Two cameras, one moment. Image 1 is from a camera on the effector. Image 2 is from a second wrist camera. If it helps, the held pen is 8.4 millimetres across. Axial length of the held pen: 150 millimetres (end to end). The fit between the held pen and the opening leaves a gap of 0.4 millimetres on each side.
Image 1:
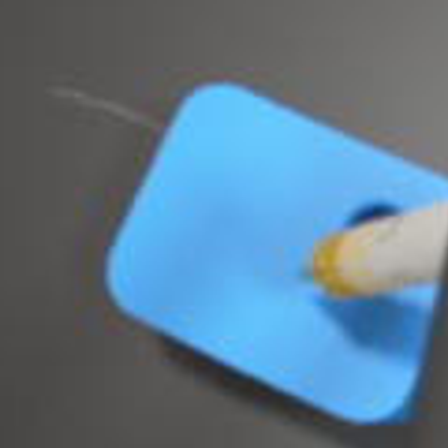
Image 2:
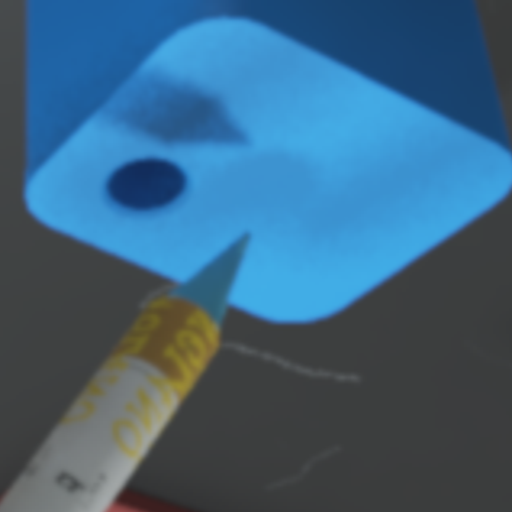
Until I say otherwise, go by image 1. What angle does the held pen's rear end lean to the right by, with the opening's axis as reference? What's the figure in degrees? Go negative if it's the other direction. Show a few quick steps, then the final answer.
Leading end at (299,275)
30 mm back along its center line: (382,256)
If it were straight, that would be at (246,246)
The difference has a component of 129.2 px to the right
At about 8.53 px/mm, that's 129.2 / 8.53 = 15.1 mm
Its rear end leans asin(15.1 / 30) = 30° that way, so its leading end points to the left
Answer: 30
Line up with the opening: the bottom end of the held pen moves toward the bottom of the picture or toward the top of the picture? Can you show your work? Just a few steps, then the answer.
Leading end at (299,275), opening at (378,236)
Gap along the axis ≈ 11.9 mm
Pushed straight in, it lands at (315,283)
Its miss has a component of 50.8 px toward the bottom of the picture
Scale that way ≈ 6.88 px/mm
Offset = 50.8 / 6.88 = 7.4 mm
Answer: up
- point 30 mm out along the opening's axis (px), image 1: (341,204)
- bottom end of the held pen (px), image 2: (248,235)
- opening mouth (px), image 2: (146,189)
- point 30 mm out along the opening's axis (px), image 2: (158,396)
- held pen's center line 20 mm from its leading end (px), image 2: (164,350)
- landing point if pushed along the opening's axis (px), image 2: (239,156)
